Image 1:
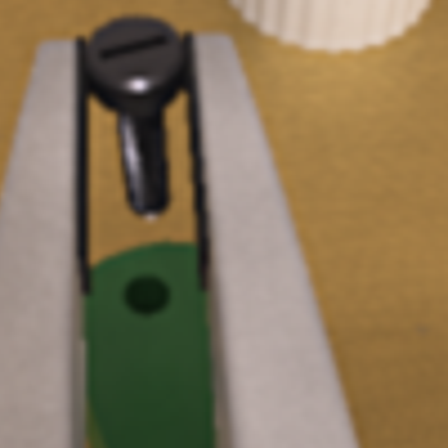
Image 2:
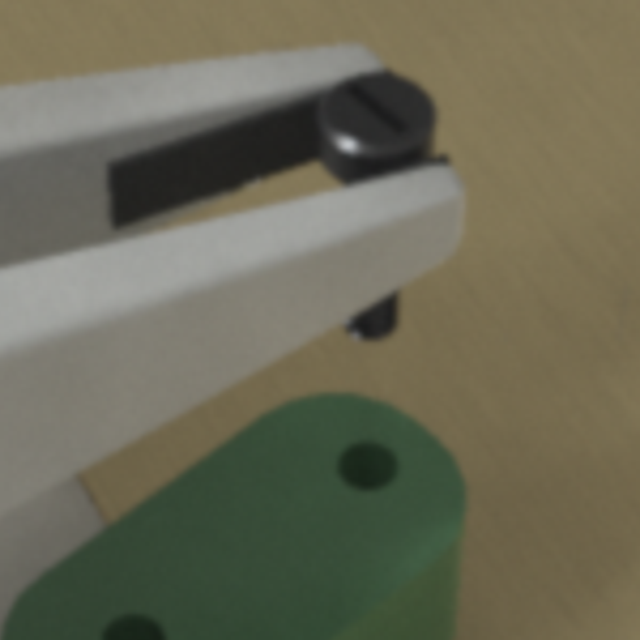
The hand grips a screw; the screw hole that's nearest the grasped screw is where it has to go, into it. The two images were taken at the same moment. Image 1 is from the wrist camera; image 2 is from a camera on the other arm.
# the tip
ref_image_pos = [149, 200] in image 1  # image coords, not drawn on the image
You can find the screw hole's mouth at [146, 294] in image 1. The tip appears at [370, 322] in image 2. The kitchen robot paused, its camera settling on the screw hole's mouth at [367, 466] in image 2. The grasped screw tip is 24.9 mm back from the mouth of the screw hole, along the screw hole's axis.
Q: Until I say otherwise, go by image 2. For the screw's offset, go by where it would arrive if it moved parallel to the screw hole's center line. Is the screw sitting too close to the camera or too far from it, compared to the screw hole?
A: Too close
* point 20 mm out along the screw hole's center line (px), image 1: [144, 217]
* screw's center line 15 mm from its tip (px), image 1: [141, 126]
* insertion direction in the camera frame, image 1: [0.03, 0.70, 0.71]
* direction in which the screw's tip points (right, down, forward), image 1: [0.07, 0.71, 0.70]
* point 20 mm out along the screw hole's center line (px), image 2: [371, 346]
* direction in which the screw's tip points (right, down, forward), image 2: [0.00, 0.53, 0.85]
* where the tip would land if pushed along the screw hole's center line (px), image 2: [365, 473]
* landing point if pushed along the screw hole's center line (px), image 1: [152, 298]
